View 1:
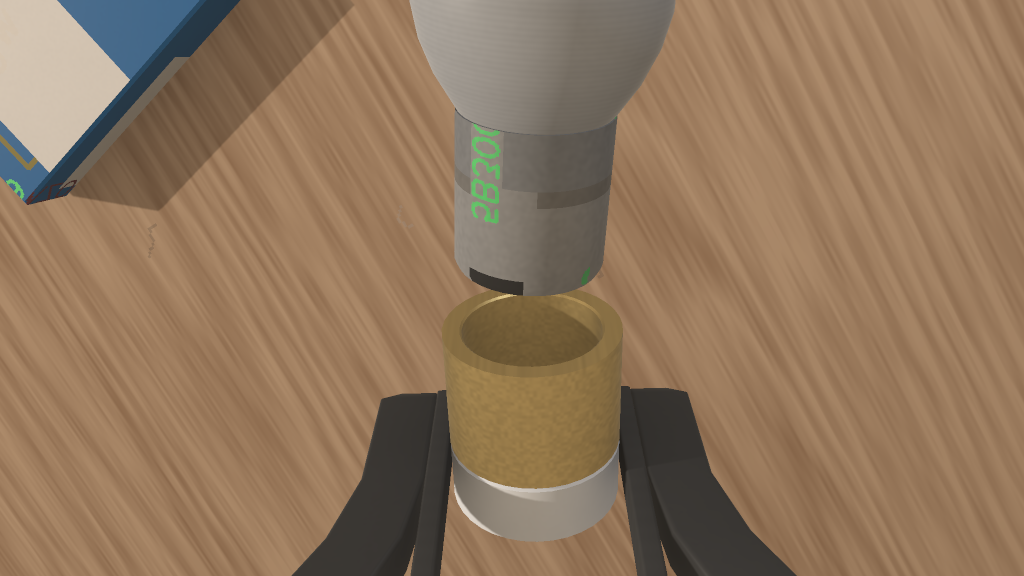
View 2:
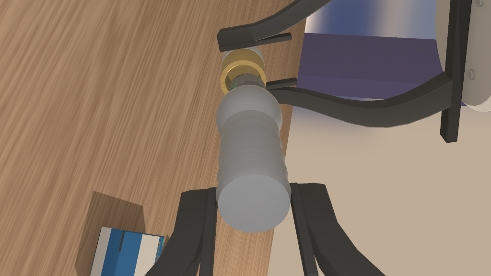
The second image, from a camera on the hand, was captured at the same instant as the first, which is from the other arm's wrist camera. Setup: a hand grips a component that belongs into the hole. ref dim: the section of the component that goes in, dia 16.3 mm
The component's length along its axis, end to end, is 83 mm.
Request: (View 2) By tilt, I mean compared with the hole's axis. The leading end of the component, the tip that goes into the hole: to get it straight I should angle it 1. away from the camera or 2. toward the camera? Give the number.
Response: 2
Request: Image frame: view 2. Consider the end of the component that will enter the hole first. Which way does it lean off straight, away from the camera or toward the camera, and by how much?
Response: Away from the camera, 4.1°
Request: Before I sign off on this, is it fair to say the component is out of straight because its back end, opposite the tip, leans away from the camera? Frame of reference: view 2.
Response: No
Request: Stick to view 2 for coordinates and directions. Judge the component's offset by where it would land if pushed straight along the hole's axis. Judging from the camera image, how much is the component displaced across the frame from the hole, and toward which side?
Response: 1.8 mm toward the right
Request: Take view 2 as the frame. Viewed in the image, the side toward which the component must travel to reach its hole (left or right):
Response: Left
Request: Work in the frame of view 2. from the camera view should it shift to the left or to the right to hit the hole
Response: to the left
